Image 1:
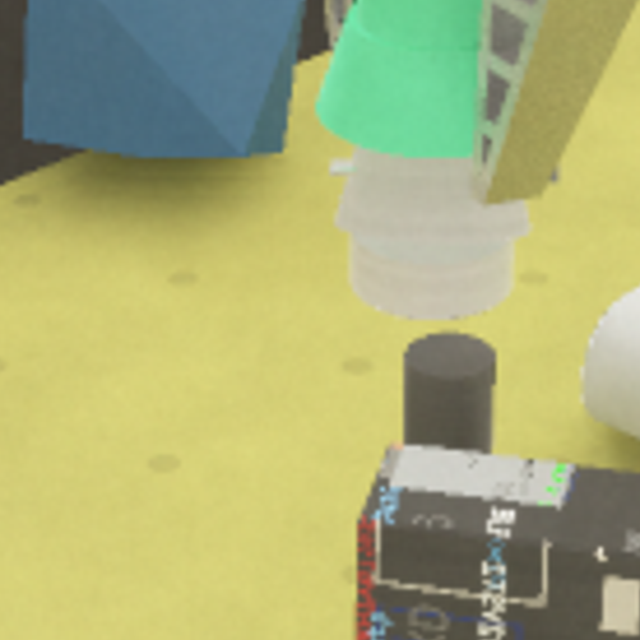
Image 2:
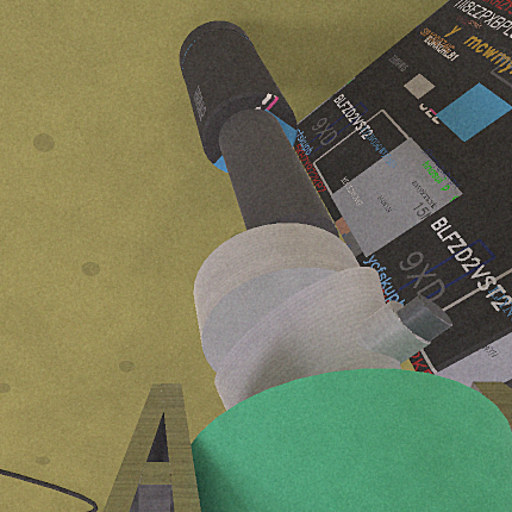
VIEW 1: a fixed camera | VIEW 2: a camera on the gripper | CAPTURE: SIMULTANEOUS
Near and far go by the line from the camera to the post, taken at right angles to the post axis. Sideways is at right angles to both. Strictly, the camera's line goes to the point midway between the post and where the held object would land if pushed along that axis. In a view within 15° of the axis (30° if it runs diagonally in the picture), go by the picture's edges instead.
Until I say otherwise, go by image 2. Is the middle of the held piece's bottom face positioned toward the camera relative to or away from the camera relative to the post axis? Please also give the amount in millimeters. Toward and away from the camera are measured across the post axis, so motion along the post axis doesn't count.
toward, 2.4 mm
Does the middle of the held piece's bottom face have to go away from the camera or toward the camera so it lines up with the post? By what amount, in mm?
away, 2.4 mm
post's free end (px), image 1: (450, 354)
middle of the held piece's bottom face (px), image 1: (431, 282)
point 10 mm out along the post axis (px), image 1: (451, 292)
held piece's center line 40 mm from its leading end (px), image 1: (437, 20)
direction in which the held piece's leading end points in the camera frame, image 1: [0.03, 0.85, 0.52]
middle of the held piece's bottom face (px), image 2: (274, 286)
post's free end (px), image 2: (296, 246)
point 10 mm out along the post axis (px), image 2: (316, 291)
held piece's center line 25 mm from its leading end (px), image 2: (332, 454)
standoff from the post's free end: 9.0 mm
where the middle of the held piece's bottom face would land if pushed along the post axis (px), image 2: (260, 245)
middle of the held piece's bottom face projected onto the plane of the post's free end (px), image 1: (429, 337)
